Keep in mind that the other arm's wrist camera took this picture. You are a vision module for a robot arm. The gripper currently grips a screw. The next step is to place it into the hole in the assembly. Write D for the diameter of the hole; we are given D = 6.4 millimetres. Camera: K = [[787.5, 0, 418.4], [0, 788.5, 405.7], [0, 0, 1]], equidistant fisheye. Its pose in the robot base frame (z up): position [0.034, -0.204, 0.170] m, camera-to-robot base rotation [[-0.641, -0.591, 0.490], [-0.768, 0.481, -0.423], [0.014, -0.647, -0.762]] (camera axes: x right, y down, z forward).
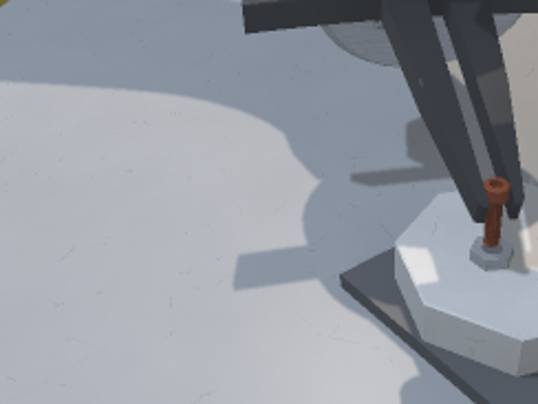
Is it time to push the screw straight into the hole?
Yes. It's lined up and straight, so push it straight in.
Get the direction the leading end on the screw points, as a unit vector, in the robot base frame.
[0.00, 0.00, -1.00]
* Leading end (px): (491, 242)
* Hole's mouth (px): (492, 247)
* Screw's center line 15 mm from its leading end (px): (495, 201)
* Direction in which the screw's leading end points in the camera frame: [-0.01, 0.65, 0.76]
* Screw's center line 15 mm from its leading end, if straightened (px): (495, 201)
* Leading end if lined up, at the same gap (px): (492, 242)
